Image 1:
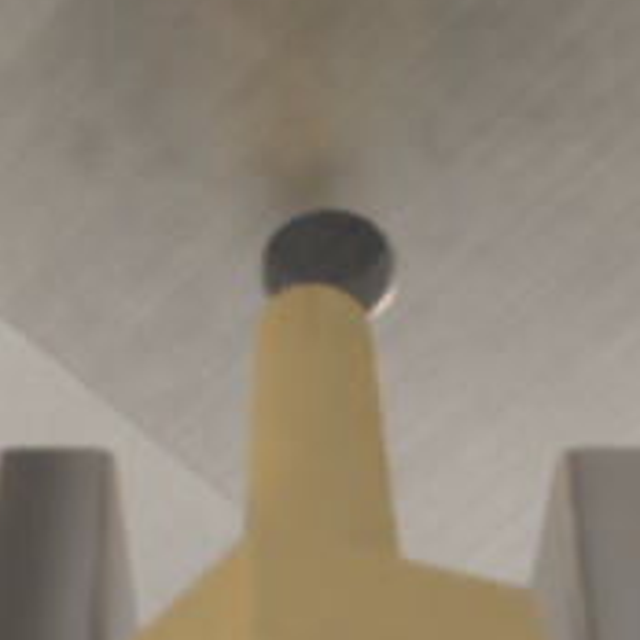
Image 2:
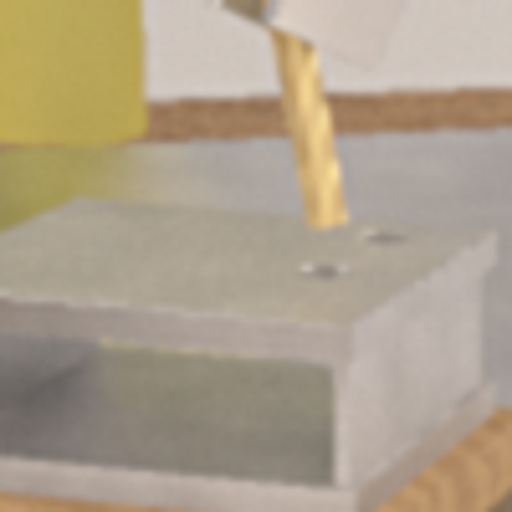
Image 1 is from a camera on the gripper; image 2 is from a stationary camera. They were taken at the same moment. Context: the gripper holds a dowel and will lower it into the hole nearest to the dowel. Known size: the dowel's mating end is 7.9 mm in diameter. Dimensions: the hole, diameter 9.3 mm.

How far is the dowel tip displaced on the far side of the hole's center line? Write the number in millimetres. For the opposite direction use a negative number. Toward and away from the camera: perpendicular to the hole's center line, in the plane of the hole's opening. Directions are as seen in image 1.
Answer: 0

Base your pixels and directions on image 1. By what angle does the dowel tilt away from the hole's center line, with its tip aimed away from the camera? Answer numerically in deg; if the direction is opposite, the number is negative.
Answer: 11

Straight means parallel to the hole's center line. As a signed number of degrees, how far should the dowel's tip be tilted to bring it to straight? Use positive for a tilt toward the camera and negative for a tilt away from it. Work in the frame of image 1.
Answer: +11°

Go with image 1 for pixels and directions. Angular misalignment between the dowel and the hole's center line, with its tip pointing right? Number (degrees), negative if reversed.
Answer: -1

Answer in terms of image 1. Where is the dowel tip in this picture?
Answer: (311, 341)

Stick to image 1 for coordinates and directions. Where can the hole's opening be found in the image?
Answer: (329, 271)

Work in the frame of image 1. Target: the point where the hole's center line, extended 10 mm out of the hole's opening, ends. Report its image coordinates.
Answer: (332, 342)

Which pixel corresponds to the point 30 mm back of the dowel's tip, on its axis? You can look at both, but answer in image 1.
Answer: (320, 535)

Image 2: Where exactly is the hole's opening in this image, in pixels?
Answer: (325, 272)

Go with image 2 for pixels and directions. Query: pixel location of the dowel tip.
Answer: (327, 221)

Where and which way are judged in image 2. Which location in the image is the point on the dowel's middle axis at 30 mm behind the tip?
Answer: (297, 62)

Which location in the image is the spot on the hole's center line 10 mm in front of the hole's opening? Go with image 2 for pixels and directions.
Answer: (324, 219)

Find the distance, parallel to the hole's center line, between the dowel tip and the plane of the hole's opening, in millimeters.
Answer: 10 mm

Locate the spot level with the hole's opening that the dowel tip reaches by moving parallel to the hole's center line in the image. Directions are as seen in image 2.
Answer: (328, 273)

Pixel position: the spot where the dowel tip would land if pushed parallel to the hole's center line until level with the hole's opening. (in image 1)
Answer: (310, 270)

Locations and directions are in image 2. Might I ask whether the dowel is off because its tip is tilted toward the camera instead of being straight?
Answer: No

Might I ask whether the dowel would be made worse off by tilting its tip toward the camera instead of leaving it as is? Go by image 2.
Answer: No
